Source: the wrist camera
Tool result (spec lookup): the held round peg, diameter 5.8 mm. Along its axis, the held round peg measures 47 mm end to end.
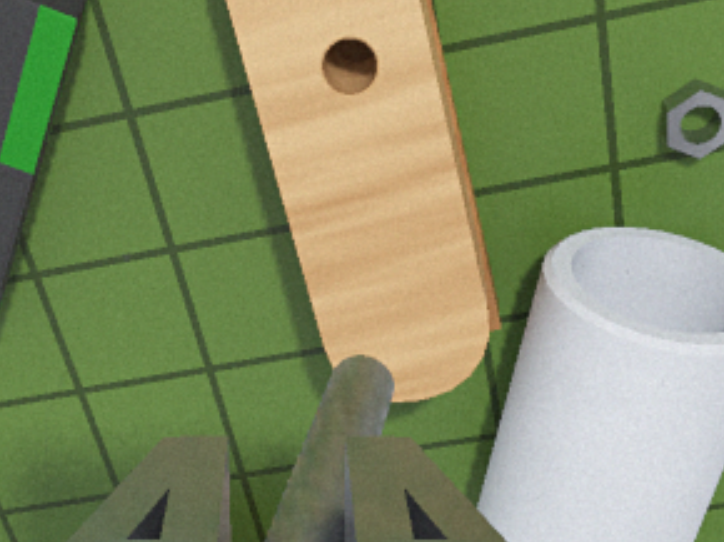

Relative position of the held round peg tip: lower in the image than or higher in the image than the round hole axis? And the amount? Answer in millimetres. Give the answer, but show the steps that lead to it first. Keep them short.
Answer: Tip at (363, 381), round hole at (349, 67)
Gap along the axis ≈ 74.7 mm
Pushed straight in, it lands at (385, 154)
Its miss has a component of 86.3 px toward the bottom of the picture
Scale that way ≈ 7.44 px/mm
Offset = 86.3 / 7.44 = 11.6 mm
Answer: 11.6 mm lower
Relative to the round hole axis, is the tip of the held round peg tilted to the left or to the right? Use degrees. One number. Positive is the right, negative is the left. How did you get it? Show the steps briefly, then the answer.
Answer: Tip at (363, 381)
20 mm back along its center line: (326, 487)
If it were straight, that would be at (352, 489)
The difference has a component of 26.6 px to the left
At about 12.87 px/mm, that's 26.6 / 12.87 = 2.1 mm
Its back end leans asin(2.1 / 20) = 6° that way, so its tip points to the right
Answer: 6
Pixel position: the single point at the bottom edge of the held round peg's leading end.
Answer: (362, 402)
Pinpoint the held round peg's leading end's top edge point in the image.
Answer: (363, 359)
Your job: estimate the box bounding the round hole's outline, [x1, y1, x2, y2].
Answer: [322, 39, 377, 95]
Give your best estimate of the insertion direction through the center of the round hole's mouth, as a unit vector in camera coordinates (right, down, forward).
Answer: [0.09, -0.49, 0.87]
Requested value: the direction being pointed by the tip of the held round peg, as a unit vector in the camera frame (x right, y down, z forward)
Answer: [0.19, -0.48, 0.85]
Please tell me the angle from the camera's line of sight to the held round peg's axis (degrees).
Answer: 26
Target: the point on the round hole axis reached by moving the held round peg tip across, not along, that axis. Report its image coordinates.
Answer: (307, 256)
